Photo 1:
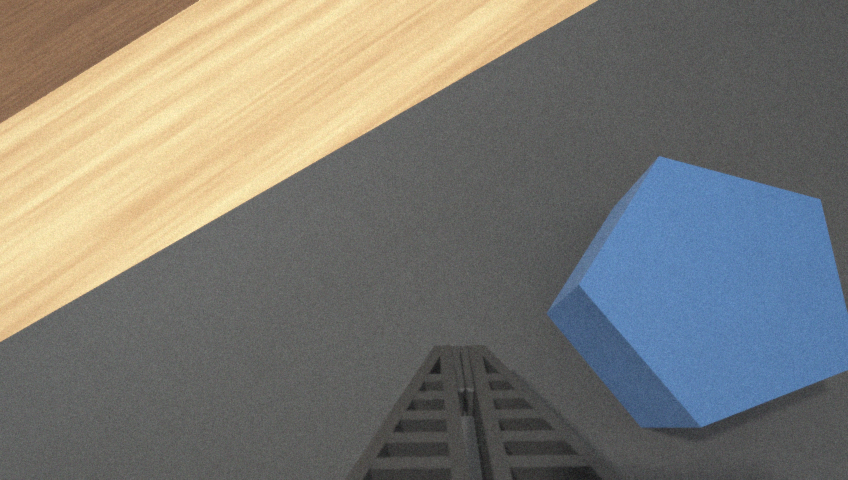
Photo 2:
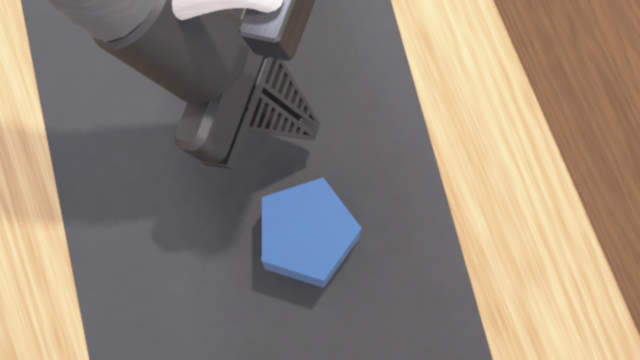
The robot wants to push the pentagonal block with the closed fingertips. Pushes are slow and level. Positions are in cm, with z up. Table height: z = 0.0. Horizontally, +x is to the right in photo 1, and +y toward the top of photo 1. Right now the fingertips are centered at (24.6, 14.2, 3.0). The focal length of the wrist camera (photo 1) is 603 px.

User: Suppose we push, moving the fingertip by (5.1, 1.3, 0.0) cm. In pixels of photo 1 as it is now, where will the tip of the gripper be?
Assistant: (668, 303)

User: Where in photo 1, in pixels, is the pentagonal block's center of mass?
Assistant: (689, 297)

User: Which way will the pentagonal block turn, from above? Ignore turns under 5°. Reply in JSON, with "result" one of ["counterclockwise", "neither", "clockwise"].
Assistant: {"result": "neither"}

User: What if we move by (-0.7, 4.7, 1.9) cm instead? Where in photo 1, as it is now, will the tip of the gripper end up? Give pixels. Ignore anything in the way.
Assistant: (428, 139)

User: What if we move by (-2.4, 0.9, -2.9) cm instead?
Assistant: (366, 336)

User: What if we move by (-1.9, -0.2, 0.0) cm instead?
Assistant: (376, 365)
